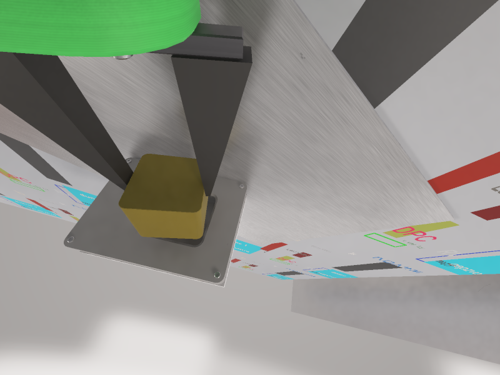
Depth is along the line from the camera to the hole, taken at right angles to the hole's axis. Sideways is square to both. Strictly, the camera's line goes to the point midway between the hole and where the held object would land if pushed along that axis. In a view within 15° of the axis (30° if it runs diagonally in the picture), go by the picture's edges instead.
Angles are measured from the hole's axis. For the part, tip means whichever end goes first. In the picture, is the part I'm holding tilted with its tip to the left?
Yes
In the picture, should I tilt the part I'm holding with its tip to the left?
No
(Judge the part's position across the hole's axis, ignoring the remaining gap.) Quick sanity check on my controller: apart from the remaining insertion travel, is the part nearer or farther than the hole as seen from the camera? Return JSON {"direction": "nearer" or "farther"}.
{"direction": "nearer"}
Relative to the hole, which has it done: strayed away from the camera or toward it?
toward
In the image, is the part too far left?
Yes
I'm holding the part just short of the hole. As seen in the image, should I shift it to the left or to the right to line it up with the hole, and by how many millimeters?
To the right, 3 mm
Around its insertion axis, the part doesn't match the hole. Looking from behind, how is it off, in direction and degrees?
Counter-clockwise by 12.5°
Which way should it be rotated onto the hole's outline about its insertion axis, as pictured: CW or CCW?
CW
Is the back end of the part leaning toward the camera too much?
No
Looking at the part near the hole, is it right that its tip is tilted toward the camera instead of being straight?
Yes
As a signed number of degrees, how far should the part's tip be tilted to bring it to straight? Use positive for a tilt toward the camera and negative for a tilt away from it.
-2.5°
